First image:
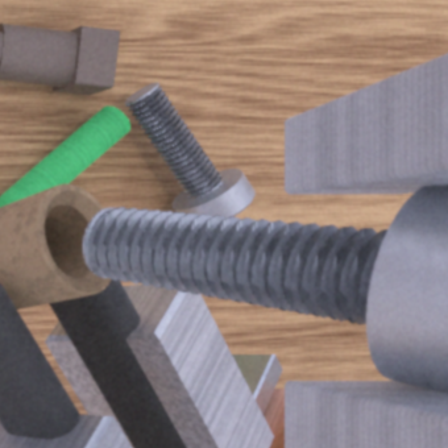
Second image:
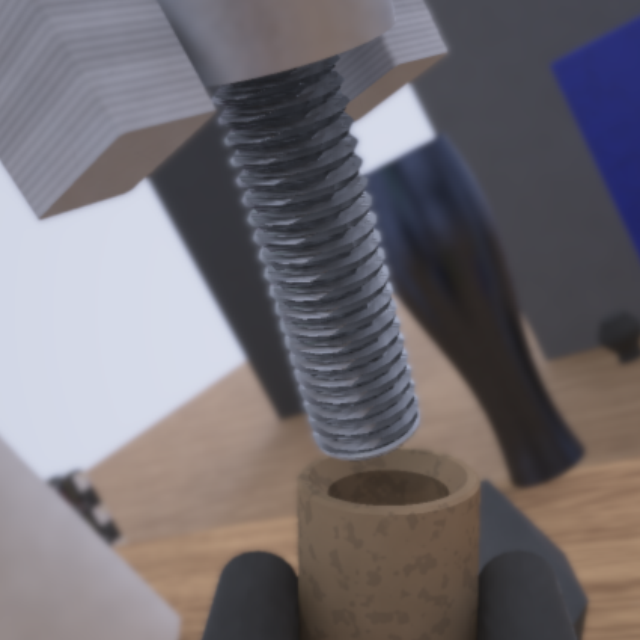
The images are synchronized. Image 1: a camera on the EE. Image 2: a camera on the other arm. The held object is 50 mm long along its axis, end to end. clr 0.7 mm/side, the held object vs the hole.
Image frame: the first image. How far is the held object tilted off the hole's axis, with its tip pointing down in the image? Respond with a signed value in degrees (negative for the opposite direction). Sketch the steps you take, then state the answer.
Tip at [105, 241]
30 mm back along its center line: [312, 269]
If it were straight, that would be at [310, 185]
The difference has a component of 82.0 px down in the image
At about 7.95 px/mm, that's 82.0 / 7.95 = 10.3 mm
Its tail end leans asin(10.3 / 30) = 20° that way, so its tip points up in the image
=> -20
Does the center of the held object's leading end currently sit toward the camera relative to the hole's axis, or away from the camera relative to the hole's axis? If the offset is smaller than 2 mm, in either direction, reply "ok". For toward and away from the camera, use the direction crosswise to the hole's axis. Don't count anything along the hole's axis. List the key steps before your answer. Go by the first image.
The first image: tip at [105, 241], hole at [80, 238]
The second image: tip at [368, 428], hole at [388, 474]
Let g be the gap along the axis, d the offset away from the first image's camera, and s the offset downward in the first image
s ≈ 1.7 mm
In the first image it looks 3.4 mm out along the axis: 0.8 g + 0.6 d - 0.01 s = 3.4
In the second image it looks -2.1 mm across the axis (right is positive): 0.9 d - 0.43 s = -2.1
Solving: g = 5.4 mm, d = -1.5 mm
=> ok
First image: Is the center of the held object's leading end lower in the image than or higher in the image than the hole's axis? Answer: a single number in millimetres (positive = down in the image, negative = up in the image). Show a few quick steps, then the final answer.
Tip at [105, 241], hole at [80, 238]
Gap along the axis ≈ 5.5 mm
Pushed straight in, it lands at [77, 249]
Its miss has a component of 10.1 px down in the image
Scale that way ≈ 5.8 px/mm
Offset = 10.1 / 5.8 = 1.7 mm
=> 1.7
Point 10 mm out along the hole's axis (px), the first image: [132, 223]
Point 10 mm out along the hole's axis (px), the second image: [388, 385]
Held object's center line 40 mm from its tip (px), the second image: [268, 54]
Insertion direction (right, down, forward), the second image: [0.00, 0.98, 0.18]
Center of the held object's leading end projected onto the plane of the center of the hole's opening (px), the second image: [368, 477]
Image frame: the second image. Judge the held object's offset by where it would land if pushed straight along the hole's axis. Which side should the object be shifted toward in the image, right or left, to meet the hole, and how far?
Right, 2.1 mm
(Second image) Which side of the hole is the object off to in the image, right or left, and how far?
Left, 2.1 mm
